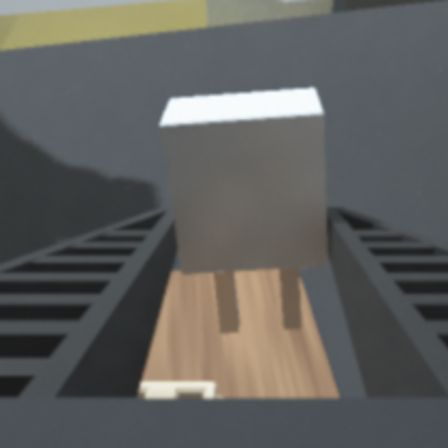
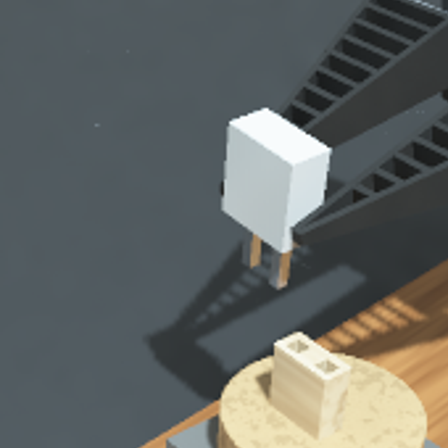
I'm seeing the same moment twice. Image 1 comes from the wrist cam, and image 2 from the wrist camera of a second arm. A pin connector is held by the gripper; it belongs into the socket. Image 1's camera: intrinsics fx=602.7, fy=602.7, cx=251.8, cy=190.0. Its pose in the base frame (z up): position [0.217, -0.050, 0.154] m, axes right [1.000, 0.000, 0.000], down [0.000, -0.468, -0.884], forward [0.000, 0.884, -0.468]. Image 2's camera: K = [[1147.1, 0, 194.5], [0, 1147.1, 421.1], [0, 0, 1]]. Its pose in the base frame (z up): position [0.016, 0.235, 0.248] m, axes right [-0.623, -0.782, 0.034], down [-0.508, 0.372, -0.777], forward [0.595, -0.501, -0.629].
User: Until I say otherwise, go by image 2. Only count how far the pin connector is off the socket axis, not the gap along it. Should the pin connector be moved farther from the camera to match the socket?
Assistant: No

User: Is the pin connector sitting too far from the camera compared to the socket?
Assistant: Yes

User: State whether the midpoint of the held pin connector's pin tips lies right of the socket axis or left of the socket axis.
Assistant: Left

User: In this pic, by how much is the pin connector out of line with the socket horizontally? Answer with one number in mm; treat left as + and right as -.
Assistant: +16.0 mm

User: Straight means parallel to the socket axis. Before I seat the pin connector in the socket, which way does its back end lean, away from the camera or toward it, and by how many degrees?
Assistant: Toward the camera, by 4.9 degrees.

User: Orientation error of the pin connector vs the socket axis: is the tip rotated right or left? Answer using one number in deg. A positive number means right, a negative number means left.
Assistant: -1.4

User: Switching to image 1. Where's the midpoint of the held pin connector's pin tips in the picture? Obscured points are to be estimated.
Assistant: (261, 325)

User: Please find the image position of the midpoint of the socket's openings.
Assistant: (160, 399)

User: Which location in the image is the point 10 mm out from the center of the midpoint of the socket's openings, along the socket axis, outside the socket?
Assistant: (156, 362)

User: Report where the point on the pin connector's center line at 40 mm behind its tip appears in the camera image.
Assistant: (244, 129)

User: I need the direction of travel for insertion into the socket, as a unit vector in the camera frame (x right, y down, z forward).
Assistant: [0.00, 0.88, 0.47]

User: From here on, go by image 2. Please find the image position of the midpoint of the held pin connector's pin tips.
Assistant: (264, 273)

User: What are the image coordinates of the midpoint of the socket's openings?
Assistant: (312, 354)

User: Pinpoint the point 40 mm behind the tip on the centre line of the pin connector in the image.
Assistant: (277, 149)

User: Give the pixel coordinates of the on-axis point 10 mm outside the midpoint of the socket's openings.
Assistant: (316, 325)

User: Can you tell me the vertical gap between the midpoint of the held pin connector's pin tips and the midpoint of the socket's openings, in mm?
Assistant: 17.4 mm

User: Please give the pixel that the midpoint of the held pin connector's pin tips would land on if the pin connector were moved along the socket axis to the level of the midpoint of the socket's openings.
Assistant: (259, 324)

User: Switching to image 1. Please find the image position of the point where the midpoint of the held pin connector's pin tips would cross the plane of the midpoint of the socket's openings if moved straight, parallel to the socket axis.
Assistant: (260, 391)
